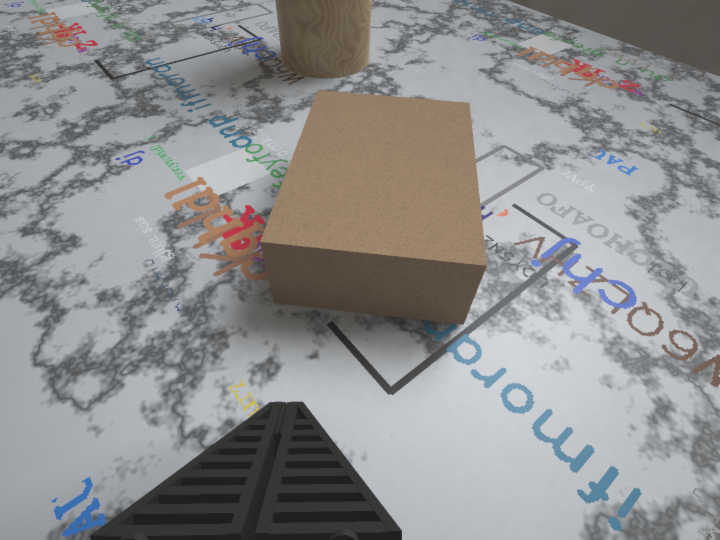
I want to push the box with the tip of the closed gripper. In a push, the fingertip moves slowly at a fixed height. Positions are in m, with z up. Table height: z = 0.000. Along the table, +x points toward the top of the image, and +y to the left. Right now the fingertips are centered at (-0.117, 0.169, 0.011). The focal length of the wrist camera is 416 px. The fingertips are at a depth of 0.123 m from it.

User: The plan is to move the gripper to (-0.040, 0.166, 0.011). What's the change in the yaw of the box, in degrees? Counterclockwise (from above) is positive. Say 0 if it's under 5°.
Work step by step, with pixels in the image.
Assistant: The push goes from (287, 416) to (314, 233).
In the image, it goes mostly up.
The center of mass is at (381, 192). Projected to the push's height, it's at (380, 203).
The push's line passes left of the center of mass.
Pushing up, left of the center of mass, turns it clockwise.
Answer: -14

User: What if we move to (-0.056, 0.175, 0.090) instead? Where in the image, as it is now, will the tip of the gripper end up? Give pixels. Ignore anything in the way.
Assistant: (256, 46)

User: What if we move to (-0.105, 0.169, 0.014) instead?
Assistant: (290, 374)
